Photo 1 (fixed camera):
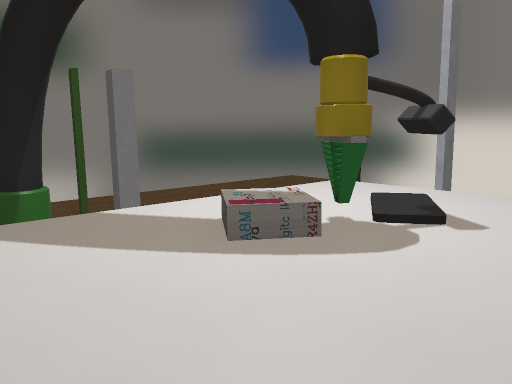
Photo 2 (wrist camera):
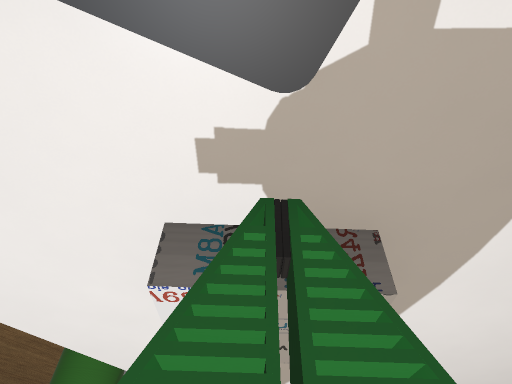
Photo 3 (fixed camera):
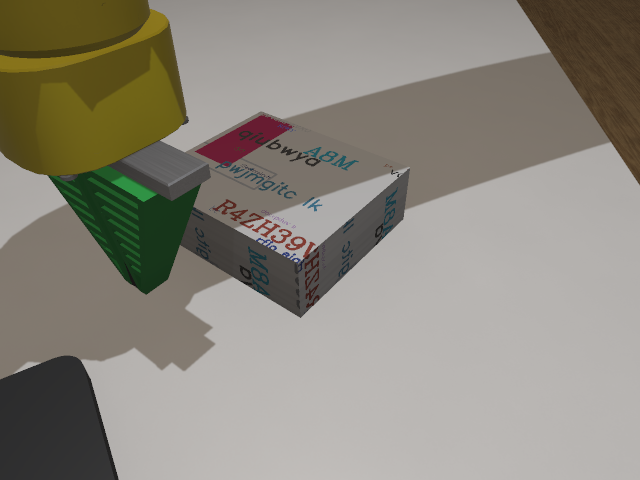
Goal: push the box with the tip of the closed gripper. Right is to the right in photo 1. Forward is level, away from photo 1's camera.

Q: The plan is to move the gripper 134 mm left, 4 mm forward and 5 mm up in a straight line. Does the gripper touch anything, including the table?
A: Yes.
